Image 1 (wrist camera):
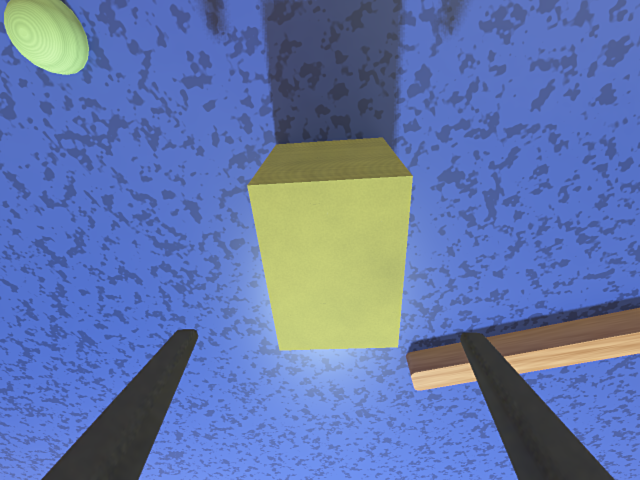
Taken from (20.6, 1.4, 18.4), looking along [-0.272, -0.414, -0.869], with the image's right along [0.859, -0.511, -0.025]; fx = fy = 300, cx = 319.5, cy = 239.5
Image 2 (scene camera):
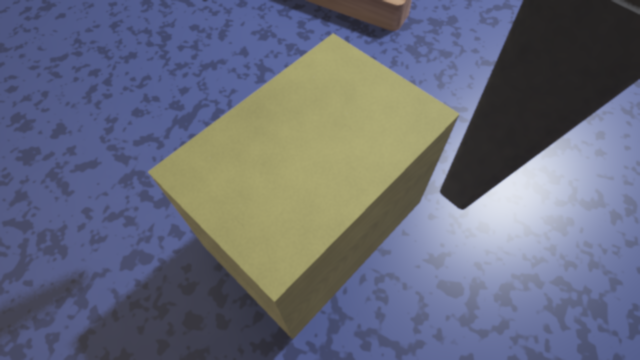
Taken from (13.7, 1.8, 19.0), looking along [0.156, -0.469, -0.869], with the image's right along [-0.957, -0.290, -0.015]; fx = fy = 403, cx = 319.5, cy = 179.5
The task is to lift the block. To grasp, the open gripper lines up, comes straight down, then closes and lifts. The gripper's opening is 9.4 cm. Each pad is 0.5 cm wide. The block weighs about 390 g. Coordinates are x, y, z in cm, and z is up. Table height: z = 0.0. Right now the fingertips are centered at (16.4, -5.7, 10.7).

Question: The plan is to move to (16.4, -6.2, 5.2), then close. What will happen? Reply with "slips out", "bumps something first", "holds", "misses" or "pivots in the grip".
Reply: holds
